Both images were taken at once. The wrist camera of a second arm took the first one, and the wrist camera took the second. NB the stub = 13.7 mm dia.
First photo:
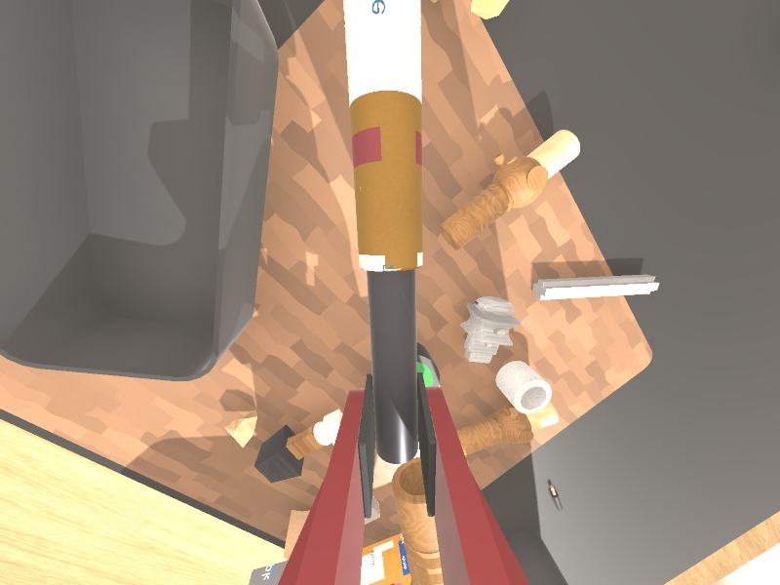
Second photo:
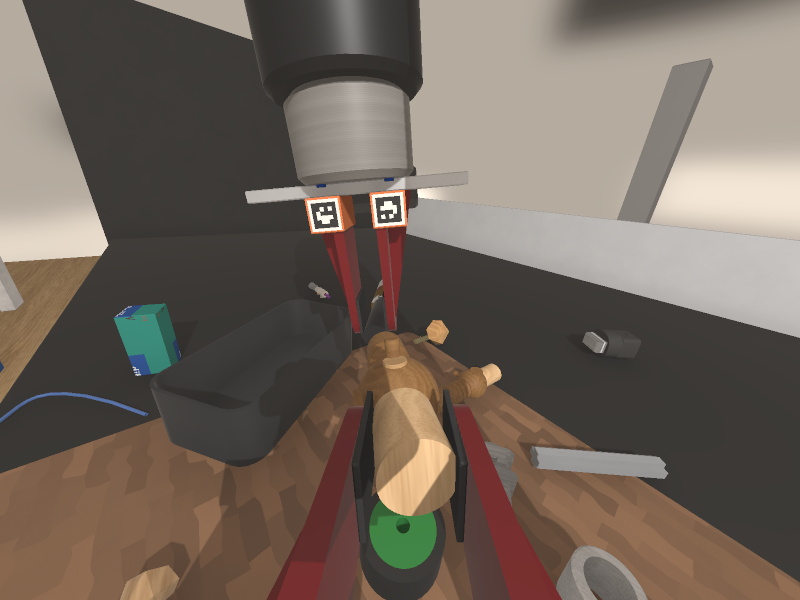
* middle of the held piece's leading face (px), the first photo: (419, 477)
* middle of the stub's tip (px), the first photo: (397, 446)
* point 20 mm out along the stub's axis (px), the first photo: (398, 496)
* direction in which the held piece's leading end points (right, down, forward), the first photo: [-0.19, -0.98, -0.09]
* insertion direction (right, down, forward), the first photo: [-0.03, -0.98, -0.22]
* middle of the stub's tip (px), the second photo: (374, 336)
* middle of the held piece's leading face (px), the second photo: (385, 348)
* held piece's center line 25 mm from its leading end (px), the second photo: (389, 366)
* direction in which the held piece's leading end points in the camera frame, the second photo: [-0.14, -0.15, 0.98]
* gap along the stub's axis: 14 mm
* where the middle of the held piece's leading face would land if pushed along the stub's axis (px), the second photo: (386, 337)
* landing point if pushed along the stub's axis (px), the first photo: (419, 441)
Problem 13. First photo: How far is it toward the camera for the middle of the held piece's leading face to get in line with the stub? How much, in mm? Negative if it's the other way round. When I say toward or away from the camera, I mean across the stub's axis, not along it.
2
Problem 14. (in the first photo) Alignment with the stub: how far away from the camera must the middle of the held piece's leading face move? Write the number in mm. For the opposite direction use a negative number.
-2
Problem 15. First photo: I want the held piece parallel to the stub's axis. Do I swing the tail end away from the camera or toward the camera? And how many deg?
away, 7°
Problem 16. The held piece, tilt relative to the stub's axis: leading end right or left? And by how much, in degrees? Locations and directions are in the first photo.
left, 10°
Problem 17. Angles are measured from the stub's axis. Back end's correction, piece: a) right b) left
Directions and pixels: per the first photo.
b
